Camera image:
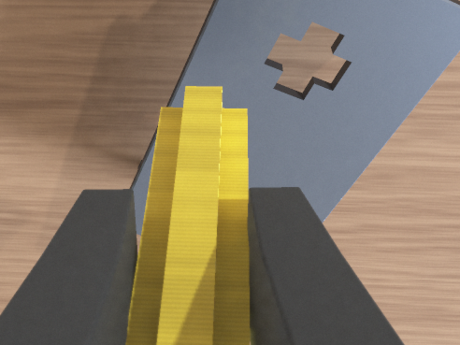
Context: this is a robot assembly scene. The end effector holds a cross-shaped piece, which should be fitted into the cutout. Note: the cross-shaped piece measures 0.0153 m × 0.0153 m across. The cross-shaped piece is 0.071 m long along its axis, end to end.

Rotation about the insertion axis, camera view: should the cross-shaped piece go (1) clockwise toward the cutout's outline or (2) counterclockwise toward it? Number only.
1

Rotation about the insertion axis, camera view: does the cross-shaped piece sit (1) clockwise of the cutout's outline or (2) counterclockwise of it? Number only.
2

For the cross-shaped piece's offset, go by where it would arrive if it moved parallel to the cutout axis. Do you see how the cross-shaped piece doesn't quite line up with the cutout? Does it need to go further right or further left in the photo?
It needs to go further right.

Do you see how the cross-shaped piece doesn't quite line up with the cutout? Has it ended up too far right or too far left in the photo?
It's ended up too far left.

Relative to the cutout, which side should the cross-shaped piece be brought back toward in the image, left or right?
Right

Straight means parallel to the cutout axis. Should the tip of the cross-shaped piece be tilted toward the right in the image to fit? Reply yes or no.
no

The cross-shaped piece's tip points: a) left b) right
b

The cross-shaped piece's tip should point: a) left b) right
a

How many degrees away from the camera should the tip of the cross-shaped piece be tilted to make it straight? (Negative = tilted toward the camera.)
2.5°
